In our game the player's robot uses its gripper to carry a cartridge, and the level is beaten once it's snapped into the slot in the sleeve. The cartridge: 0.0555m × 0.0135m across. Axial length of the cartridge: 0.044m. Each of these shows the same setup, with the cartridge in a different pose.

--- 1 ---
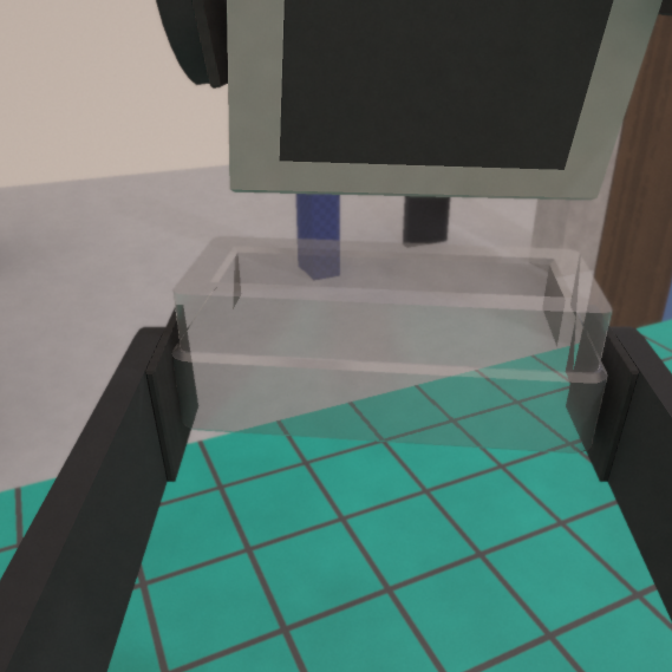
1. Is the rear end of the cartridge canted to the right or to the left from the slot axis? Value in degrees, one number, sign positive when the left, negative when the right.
-5.3
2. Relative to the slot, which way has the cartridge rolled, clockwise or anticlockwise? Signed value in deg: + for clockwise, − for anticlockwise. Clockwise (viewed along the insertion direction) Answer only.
-14.3
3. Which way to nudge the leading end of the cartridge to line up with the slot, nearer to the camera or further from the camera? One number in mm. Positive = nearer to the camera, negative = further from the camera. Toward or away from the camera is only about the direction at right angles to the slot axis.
-3.6
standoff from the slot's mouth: 16.5 mm

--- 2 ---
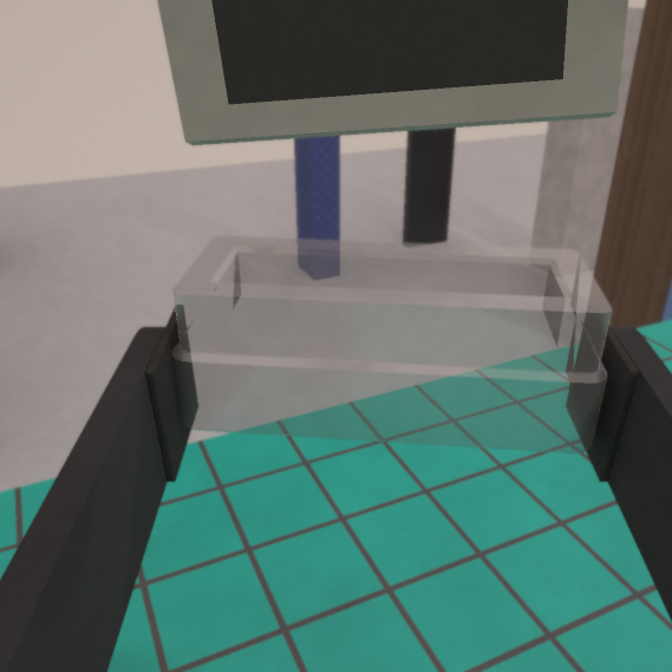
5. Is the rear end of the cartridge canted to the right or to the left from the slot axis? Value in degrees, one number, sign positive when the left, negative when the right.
+5.2
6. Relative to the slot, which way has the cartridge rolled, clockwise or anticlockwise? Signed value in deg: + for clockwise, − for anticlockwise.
0.0
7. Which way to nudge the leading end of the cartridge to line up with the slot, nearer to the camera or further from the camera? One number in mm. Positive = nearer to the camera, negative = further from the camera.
-10.9
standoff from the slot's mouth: 26.4 mm

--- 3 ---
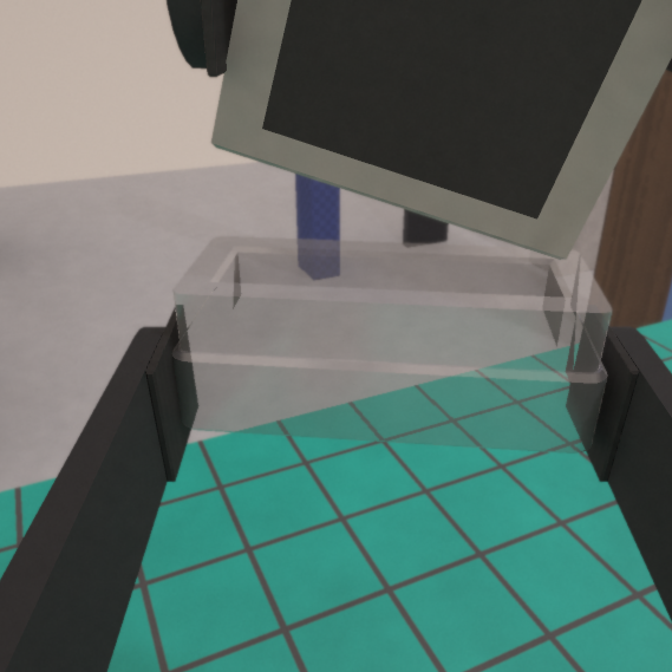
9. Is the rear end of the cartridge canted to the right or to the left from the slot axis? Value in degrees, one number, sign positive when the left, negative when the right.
-16.5
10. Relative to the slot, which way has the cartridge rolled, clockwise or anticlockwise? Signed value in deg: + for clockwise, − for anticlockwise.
0.0
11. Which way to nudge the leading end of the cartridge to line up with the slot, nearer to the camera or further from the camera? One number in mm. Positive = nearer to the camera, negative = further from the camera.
-3.1
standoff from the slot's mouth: 14.5 mm

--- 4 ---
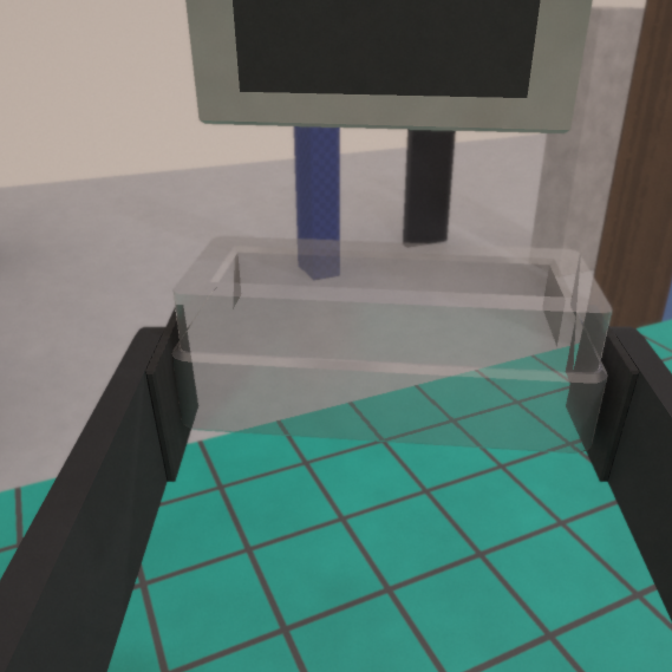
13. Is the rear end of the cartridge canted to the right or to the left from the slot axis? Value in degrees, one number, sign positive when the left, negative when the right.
+0.2
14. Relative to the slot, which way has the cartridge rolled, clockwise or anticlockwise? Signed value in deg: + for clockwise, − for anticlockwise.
+0.9
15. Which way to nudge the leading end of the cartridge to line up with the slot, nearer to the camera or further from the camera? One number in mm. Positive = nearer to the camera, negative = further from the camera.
+3.2
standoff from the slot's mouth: 24.3 mm

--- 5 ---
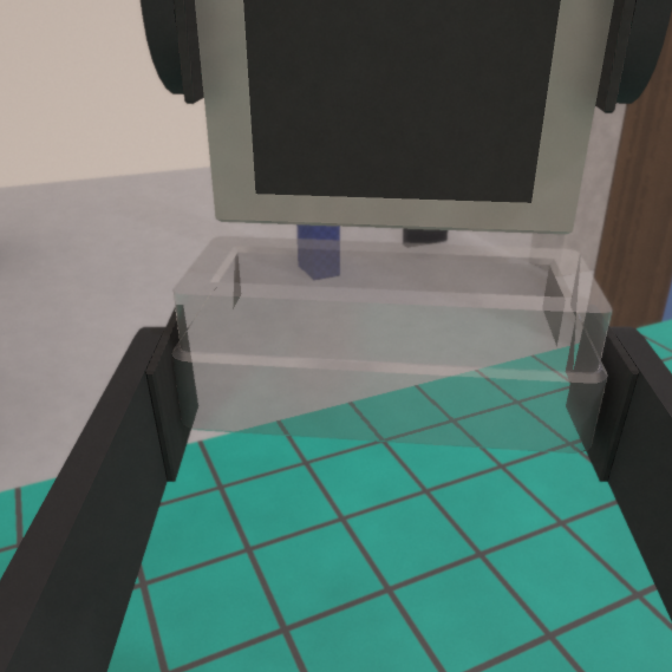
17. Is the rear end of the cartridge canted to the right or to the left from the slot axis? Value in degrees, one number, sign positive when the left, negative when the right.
0.0
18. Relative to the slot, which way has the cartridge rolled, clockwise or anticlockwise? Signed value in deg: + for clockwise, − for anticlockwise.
0.0
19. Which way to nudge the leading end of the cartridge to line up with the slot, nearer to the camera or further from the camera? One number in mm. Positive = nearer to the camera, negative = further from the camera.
0.0
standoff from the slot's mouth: 9.6 mm
